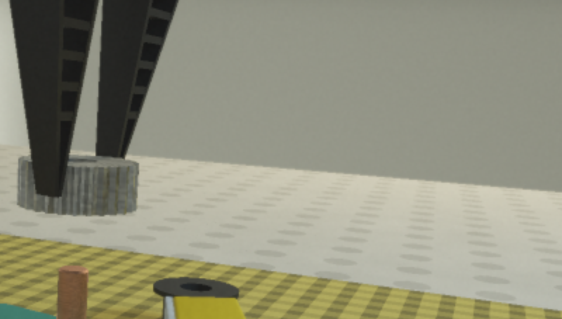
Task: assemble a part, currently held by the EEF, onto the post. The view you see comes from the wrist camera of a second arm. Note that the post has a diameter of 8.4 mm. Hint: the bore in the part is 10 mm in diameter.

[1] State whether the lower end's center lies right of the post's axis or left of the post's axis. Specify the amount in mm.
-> 0.1 mm right
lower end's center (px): (76, 206)
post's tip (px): (73, 268)
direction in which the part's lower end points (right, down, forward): [-0.05, 0.97, 0.24]
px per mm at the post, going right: 3.6
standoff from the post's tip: 17.1 mm
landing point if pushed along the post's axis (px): (74, 267)
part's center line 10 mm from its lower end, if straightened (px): (78, 169)
